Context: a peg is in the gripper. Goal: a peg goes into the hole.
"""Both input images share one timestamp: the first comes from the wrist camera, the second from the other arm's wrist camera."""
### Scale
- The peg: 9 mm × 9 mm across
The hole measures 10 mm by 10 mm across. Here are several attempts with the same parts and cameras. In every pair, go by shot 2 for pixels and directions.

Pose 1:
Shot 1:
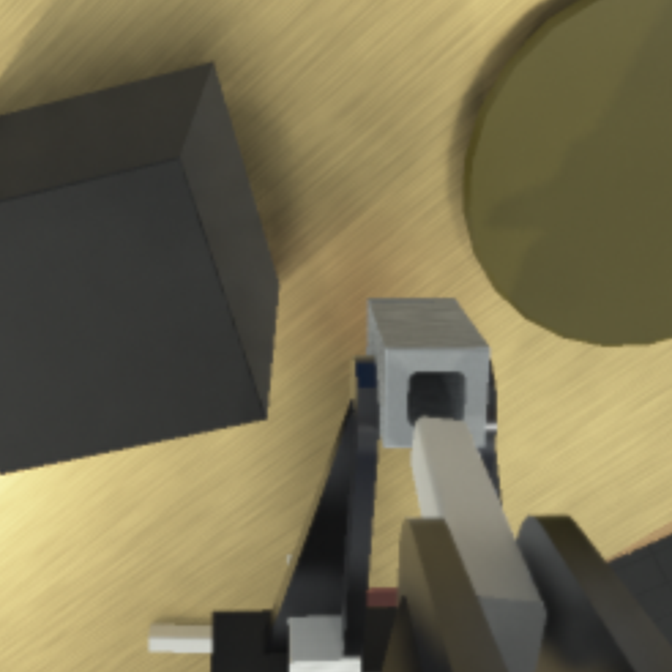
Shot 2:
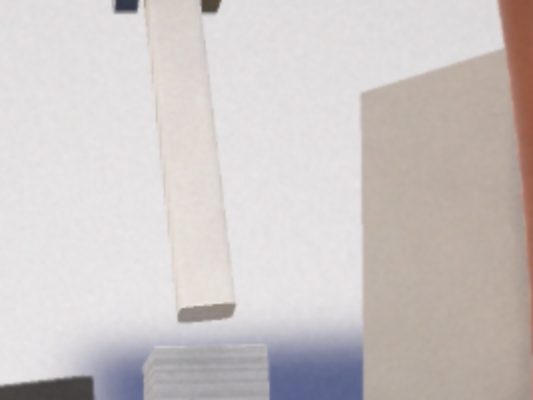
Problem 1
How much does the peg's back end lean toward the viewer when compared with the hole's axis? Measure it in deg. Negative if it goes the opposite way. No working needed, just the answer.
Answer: -3
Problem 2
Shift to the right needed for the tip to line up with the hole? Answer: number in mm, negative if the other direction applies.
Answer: -1.1
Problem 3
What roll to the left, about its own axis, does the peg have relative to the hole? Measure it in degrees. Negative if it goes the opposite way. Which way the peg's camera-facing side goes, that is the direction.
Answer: +6
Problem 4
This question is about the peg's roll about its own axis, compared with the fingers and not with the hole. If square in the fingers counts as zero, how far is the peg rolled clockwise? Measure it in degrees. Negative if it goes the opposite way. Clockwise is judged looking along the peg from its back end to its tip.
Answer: +6
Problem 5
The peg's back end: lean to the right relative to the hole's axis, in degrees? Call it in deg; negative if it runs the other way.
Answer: -4

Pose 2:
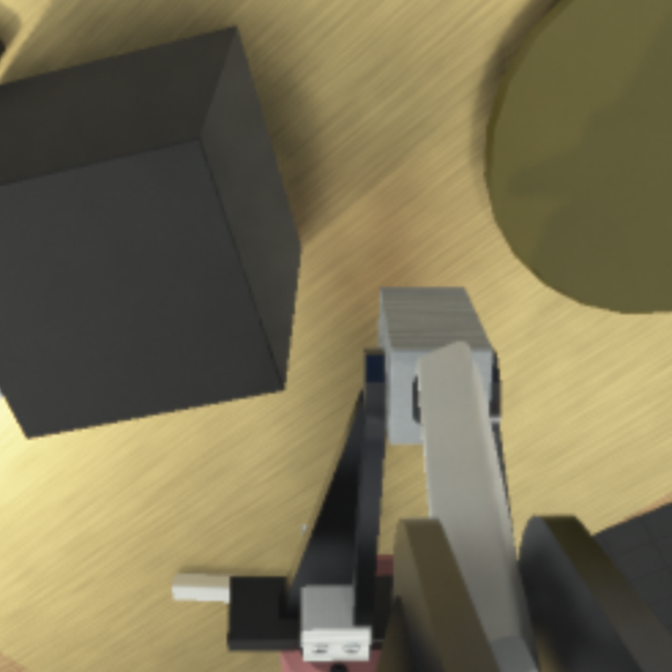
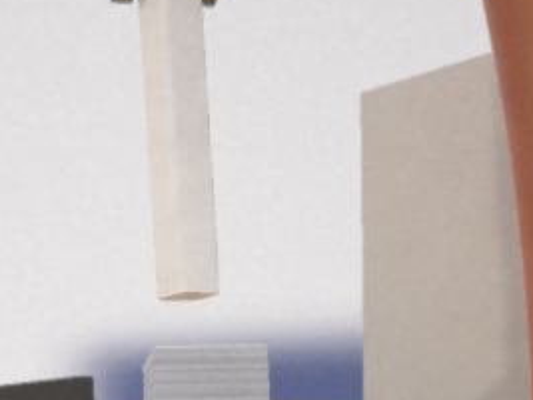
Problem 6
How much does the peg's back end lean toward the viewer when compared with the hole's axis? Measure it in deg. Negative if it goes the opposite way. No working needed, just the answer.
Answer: +6
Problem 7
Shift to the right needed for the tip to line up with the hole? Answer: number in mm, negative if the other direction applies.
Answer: +1.8
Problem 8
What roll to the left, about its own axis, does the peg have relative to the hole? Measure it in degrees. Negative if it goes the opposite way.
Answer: -24
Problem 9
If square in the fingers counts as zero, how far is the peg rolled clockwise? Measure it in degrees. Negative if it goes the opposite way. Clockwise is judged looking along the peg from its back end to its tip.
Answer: -25
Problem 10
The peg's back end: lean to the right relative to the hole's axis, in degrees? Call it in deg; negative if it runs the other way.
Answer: -2
